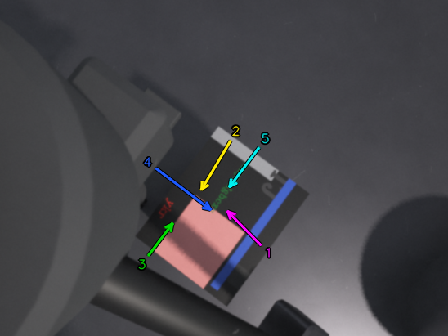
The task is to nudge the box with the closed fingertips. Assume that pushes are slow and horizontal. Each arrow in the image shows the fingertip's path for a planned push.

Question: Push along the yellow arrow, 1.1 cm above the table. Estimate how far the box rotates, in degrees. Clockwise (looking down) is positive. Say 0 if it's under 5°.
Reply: -22
